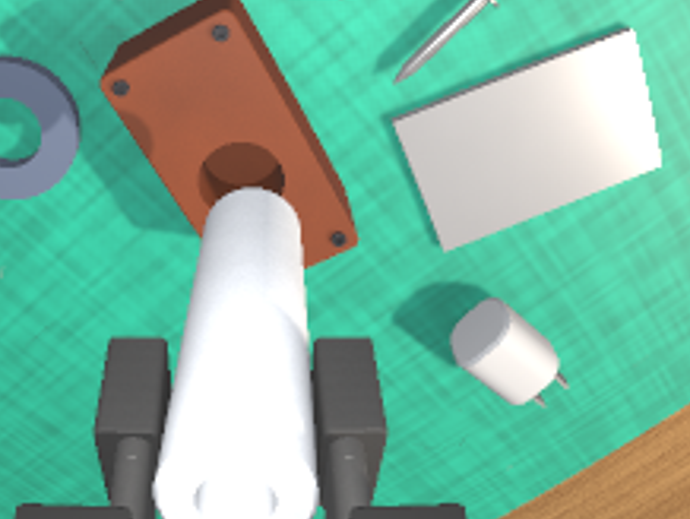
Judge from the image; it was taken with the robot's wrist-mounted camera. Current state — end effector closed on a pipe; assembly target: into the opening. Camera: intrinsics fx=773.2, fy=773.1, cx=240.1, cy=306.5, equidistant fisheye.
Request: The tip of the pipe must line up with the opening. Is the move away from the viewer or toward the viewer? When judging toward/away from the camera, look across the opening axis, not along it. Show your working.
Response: Tip at (252, 233), opening at (241, 181)
Gap along the axis ≈ 34.5 mm
Pushed straight in, it lands at (250, 174)
Its miss has a component of 6.7 px toward the viewer
Scale that way ≈ 3.06 px/mm
Offset = 6.7 / 3.06 = 2.2 mm
So: away

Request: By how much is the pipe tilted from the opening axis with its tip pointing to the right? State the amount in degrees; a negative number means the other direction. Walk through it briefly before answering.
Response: Tip at (252, 233)
50 mm back along its center line: (245, 335)
If it were straight, that would be at (255, 356)
The difference has a component of 9.2 px to the left
At about 5.03 px/mm, that's 9.2 / 5.03 = 1.8 mm
Its tail end leans asin(1.8 / 50) = 2° that way, so its tip points to the right
So: 2

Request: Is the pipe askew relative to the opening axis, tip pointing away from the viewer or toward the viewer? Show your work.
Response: If it were straight, the pipe would be seen about 30° from end-on
It's seen about 24° from end-on
Its tail end leans 30 - 24 = 6° toward the viewer, so its tip points away from the viewer
So: away

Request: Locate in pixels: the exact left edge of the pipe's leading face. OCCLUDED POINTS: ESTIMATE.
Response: (204, 233)

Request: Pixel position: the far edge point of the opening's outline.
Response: (241, 219)

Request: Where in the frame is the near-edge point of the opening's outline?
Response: (240, 141)

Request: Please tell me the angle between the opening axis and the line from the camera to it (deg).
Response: 26°

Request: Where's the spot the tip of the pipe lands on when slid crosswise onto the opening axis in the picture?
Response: (241, 240)
